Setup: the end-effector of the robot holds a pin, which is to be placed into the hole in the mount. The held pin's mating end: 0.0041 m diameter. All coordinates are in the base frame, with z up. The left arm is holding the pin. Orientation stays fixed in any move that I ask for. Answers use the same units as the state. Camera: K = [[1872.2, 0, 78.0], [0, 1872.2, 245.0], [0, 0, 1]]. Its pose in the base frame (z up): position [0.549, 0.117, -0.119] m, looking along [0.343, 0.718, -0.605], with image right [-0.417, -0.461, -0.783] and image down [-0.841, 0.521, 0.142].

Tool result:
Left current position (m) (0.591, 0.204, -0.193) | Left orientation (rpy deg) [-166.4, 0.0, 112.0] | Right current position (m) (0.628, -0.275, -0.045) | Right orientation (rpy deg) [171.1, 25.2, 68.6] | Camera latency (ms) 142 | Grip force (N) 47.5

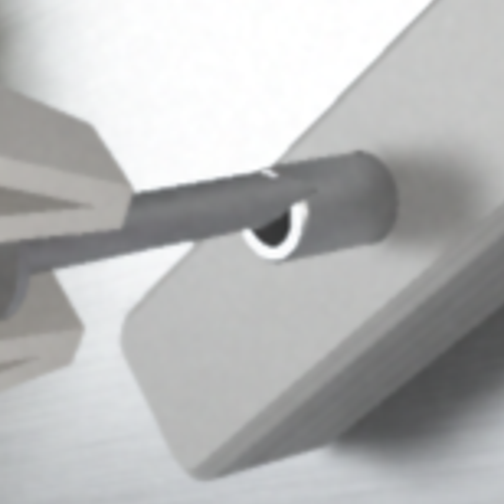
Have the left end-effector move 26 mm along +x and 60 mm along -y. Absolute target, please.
(0.617, 0.144, -0.193)
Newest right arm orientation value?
[171.1, 25.2, 68.6]
